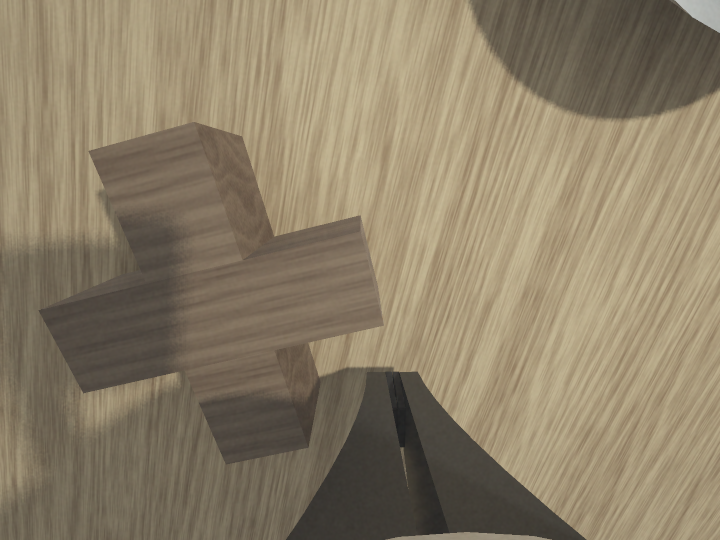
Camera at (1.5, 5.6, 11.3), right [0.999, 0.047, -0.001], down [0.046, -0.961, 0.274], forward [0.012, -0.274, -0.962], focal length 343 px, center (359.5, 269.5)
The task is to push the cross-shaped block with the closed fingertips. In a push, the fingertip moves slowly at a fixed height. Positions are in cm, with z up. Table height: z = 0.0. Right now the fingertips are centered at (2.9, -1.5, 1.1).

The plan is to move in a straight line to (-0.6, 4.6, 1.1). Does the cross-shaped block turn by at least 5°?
Yes.

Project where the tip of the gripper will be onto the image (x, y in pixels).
(288, 202)

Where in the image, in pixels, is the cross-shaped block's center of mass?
(234, 296)

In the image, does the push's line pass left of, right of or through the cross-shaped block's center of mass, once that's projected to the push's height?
Right of it
